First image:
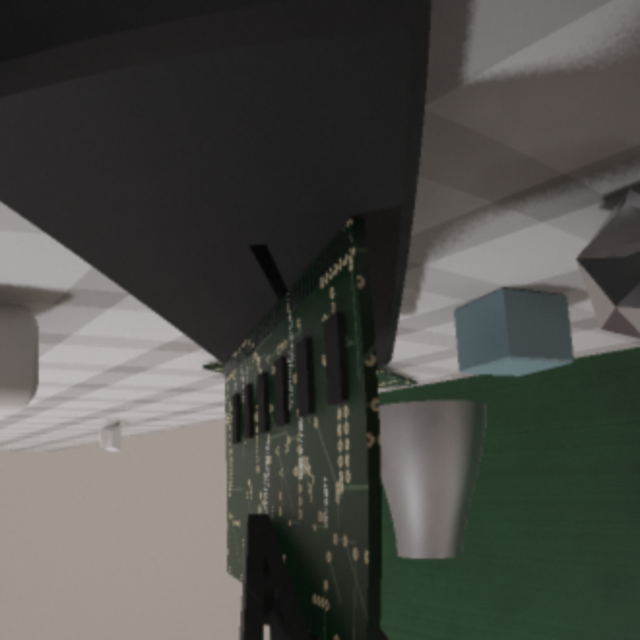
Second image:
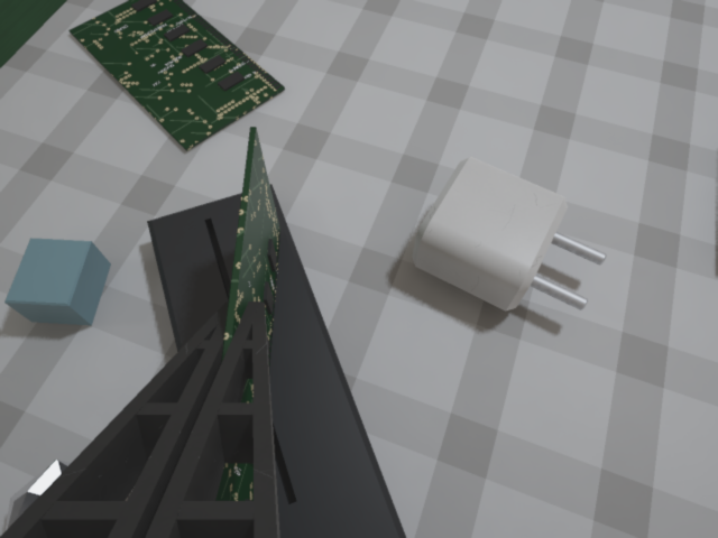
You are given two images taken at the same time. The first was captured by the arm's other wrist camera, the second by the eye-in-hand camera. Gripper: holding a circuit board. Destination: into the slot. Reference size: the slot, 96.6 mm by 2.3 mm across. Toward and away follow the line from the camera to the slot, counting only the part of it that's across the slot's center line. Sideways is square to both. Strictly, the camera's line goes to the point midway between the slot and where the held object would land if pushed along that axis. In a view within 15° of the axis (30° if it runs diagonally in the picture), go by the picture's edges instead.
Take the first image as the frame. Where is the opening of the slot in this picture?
[297, 325]

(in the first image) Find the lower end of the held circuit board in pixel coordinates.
[269, 317]

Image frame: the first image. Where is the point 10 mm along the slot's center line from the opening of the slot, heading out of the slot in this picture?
[300, 376]

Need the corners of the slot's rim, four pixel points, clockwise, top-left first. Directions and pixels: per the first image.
[251, 249], [268, 248], [320, 363], [312, 364]

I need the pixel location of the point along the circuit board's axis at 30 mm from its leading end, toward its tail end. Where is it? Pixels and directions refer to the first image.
[274, 484]

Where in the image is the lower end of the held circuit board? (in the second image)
[267, 368]

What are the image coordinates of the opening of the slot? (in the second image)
[244, 342]

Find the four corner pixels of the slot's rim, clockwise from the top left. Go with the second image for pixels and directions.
[205, 224], [212, 222], [294, 494], [286, 497]

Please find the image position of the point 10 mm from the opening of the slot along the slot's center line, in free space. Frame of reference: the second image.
[238, 330]

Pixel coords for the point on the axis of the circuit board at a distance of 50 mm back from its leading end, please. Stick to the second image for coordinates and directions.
[233, 300]

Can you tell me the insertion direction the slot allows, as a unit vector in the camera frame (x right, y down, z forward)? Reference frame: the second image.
[0.00, 0.47, 0.88]

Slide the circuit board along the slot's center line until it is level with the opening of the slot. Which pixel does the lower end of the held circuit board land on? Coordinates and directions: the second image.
[267, 369]

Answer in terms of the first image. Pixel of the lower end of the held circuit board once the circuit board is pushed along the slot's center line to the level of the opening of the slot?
[269, 314]

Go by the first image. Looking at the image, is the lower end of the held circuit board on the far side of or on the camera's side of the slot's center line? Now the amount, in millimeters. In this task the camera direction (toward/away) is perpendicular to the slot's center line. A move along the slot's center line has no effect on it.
camera's side, 10.1 mm

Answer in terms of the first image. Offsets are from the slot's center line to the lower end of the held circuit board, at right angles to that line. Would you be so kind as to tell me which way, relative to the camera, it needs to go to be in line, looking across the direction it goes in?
Away from the camera

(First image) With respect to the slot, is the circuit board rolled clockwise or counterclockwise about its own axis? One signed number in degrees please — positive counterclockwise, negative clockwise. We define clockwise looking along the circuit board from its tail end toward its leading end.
-21

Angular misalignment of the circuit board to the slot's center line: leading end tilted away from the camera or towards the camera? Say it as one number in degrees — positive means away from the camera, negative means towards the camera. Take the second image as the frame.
+1
